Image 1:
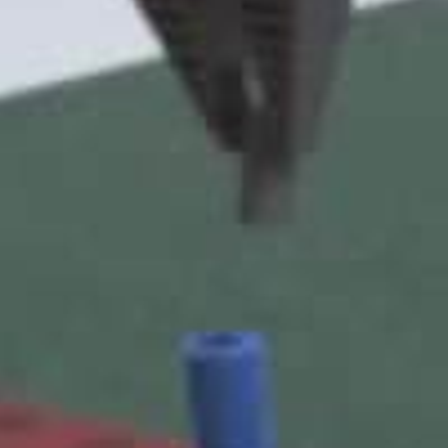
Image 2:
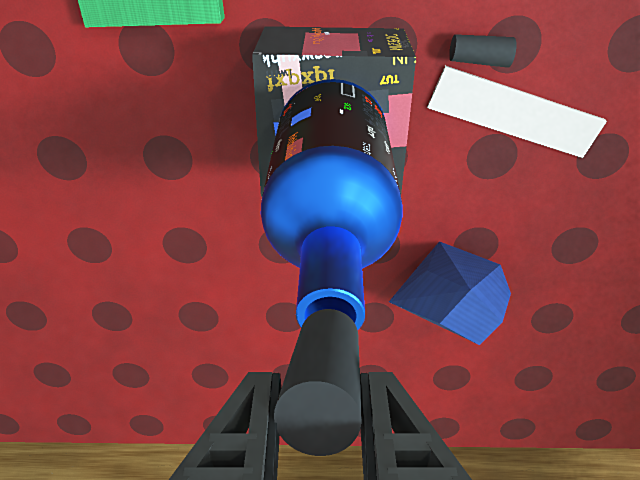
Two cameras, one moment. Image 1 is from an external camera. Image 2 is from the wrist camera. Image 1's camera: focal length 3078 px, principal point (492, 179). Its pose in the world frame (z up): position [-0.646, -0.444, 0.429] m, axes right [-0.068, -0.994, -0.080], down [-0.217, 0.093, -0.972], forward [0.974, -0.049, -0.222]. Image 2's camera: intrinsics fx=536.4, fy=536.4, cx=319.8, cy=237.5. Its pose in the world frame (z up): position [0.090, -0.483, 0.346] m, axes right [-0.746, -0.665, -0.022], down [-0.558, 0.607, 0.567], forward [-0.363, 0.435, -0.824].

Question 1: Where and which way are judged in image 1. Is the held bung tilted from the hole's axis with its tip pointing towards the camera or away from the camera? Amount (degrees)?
14° towards
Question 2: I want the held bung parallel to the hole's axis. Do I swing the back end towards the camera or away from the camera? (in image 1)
towards
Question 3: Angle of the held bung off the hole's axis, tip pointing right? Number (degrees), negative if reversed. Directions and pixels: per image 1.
-11
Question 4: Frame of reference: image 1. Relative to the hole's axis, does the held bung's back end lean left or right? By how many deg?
11° right
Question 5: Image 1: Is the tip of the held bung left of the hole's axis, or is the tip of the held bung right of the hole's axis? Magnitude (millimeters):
12.4 mm right
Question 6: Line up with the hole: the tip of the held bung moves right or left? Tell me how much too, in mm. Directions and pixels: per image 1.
12.4 mm left
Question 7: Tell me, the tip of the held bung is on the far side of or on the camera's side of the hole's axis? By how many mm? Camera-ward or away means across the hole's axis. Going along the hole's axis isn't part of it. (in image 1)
10.6 mm to the far side
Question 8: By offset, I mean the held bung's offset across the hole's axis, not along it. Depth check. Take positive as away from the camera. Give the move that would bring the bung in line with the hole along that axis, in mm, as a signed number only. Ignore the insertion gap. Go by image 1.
-10.6
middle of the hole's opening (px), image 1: (220, 342)
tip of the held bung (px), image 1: (263, 226)
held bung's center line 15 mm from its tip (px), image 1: (269, 160)
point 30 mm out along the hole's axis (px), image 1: (206, 213)
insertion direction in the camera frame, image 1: [0.08, 0.97, 0.22]
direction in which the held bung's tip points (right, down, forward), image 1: [-0.08, 1.00, -0.03]
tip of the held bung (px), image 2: (329, 335)
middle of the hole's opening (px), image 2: (330, 316)
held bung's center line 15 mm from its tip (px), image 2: (323, 376)
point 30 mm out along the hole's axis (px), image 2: (329, 415)
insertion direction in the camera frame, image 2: [0.02, -0.57, 0.82]
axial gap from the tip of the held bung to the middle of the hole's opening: 23.2 mm
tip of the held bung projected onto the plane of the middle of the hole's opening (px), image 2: (330, 265)
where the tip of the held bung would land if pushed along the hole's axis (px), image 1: (273, 324)
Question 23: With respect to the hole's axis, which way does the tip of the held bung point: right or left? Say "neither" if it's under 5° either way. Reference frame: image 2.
neither
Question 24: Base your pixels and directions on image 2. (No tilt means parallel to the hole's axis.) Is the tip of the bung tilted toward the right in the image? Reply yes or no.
yes
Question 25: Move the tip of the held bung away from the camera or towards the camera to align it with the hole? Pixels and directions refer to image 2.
away
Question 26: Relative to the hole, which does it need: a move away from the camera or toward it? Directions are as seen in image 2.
away
